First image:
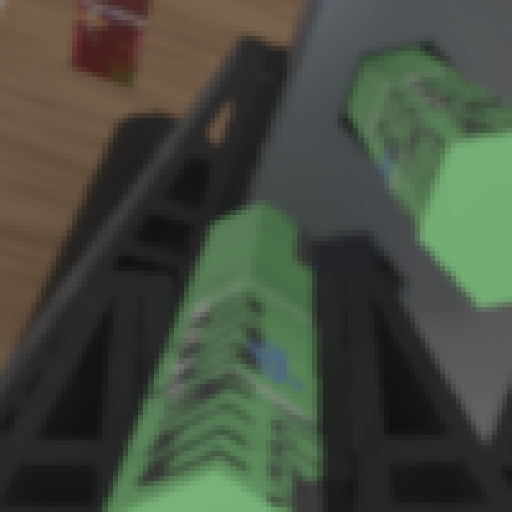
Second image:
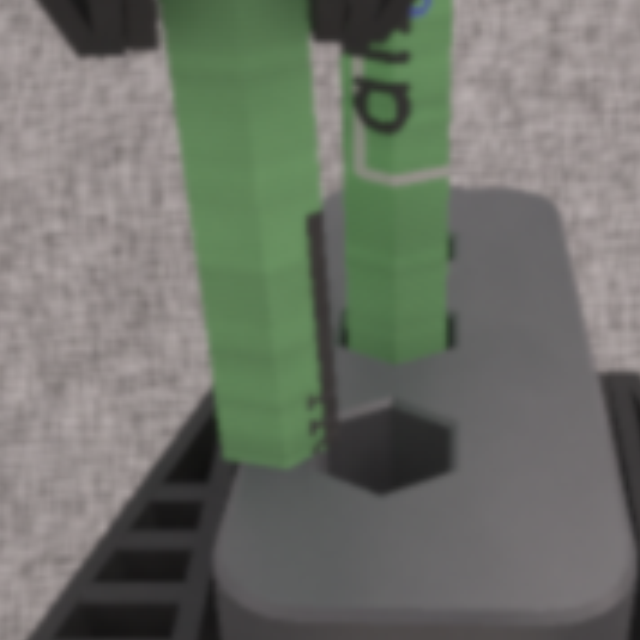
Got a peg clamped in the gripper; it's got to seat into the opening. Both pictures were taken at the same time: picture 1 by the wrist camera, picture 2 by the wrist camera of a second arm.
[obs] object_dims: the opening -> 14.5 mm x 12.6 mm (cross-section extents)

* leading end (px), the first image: (259, 255)
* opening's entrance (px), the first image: (343, 292)
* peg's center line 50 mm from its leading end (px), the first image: (242, 366)
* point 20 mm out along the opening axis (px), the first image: (354, 338)
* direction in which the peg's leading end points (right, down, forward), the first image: [0.03, -0.14, 0.99]
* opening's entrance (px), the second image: (386, 443)
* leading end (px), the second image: (279, 430)
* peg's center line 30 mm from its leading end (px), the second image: (247, 134)
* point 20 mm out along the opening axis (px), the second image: (384, 257)
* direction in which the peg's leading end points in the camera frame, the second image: [0.00, 0.88, 0.47]
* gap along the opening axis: 0 mm
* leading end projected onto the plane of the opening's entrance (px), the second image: (280, 434)
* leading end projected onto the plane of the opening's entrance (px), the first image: (259, 255)
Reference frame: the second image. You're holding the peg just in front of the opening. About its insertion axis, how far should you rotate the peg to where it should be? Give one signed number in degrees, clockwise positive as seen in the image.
+14°
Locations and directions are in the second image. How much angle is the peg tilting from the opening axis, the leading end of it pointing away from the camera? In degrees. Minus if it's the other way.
-1
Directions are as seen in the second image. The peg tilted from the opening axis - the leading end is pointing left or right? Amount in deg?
right, 2 degrees
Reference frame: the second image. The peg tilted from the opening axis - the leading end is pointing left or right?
right
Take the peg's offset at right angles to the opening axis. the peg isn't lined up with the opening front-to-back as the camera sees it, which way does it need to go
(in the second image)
forward, toward the camera
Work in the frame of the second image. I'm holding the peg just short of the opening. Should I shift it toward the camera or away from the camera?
I should shift it toward the camera.
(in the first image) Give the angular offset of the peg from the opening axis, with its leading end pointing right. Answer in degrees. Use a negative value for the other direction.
2
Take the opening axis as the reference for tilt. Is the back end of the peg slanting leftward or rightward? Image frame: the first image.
It slants leftward.
